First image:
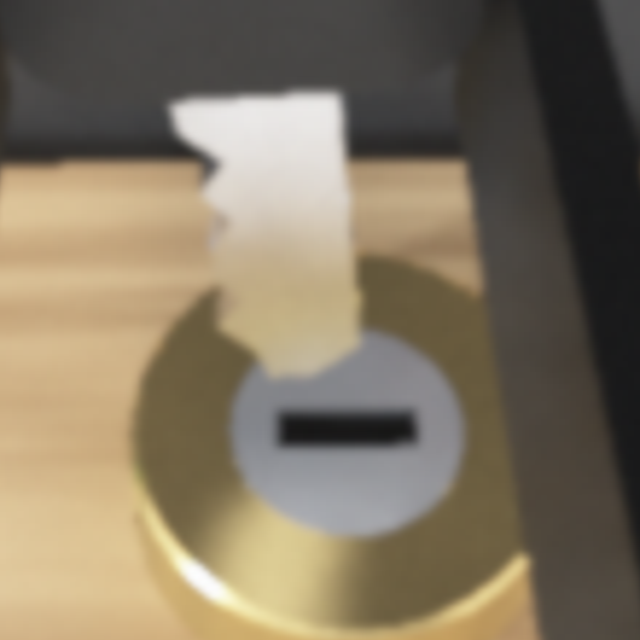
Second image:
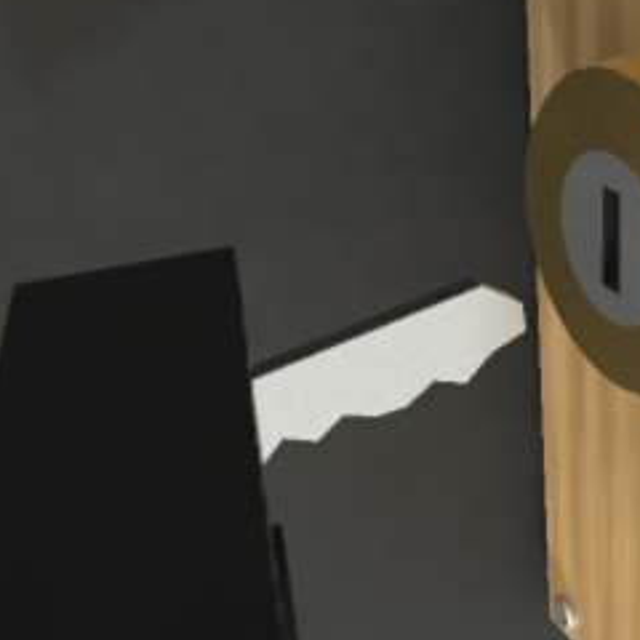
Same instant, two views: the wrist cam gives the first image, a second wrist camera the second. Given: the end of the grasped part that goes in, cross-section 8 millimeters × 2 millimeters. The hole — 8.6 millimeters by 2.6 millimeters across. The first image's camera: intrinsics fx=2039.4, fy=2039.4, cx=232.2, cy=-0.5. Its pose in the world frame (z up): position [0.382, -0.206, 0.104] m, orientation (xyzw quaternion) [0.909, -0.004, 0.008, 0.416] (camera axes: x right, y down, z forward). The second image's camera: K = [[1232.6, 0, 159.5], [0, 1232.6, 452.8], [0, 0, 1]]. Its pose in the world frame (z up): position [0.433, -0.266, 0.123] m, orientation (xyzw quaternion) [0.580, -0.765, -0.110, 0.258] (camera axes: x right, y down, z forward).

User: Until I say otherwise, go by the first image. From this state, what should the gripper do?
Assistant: Tilt the grasped part's tail end 5.3° right, pivoting on its tip. Shift the grasped part 3.5 mm right and 0.5 mm away from the camera. Then guide it straight in.
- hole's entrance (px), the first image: (346, 428)
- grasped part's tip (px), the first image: (291, 360)
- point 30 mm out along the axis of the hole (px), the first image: (372, 127)
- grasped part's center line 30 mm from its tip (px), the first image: (244, 26)
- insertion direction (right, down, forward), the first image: [0.00, 0.65, 0.76]
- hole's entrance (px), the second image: (610, 240)
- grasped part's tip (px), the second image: (517, 312)
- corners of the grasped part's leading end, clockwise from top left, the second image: (508, 294), (522, 303), (525, 330), (512, 320)
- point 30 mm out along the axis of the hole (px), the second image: (248, 353)
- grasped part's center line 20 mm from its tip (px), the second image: (283, 408)
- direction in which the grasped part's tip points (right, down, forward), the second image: [0.92, -0.38, 0.08]
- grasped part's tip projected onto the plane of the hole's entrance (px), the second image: (611, 282)
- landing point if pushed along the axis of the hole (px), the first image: (288, 431)
